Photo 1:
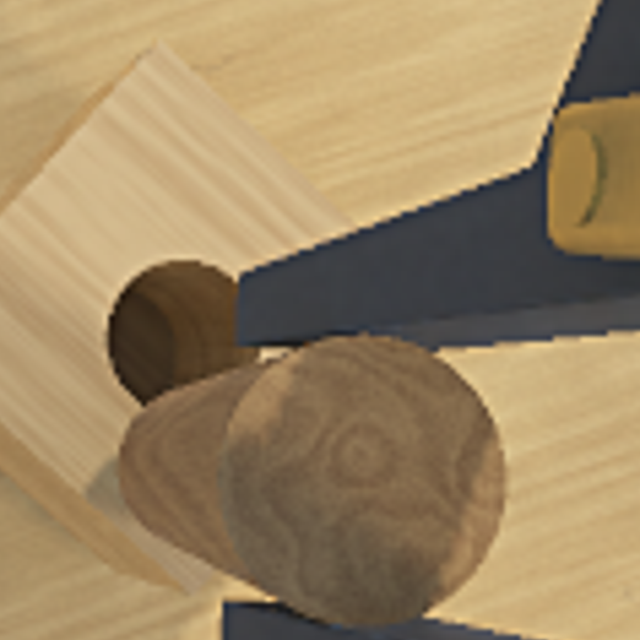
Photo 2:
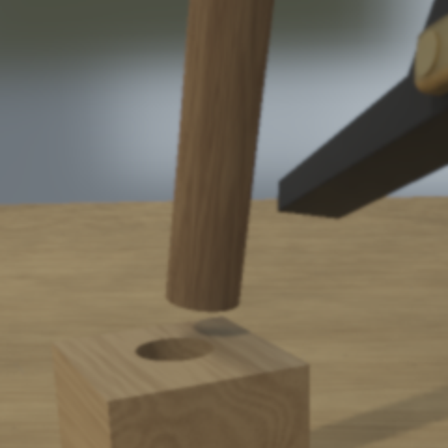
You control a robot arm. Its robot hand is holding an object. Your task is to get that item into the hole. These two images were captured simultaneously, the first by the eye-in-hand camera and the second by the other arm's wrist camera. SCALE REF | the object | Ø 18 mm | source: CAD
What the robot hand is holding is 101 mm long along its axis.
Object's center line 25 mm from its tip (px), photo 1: [223, 469]

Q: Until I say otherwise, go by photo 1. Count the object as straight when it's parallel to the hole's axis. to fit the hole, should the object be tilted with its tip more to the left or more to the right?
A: left

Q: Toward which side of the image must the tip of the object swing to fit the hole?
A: Left
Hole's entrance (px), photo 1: [184, 338]

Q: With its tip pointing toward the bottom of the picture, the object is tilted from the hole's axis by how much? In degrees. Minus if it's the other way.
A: 0
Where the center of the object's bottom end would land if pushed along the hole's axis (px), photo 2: [203, 332]
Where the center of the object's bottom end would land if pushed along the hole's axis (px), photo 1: [180, 466]
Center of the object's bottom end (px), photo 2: [202, 299]

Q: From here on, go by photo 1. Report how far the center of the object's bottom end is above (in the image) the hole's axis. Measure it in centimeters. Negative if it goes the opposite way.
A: -1.47
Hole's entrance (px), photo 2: [174, 349]
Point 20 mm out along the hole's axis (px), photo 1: [230, 329]
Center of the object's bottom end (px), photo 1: [197, 467]
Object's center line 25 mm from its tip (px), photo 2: [212, 197]
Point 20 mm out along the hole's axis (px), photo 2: [170, 263]
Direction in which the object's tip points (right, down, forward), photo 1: [-0.07, 0.03, 1.00]

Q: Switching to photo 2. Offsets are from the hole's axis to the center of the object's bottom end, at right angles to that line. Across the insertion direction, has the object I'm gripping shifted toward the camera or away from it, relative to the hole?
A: It has shifted away from the camera.

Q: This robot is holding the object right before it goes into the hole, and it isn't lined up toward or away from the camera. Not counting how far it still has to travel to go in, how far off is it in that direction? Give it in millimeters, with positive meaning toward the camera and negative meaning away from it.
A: -12.9 mm
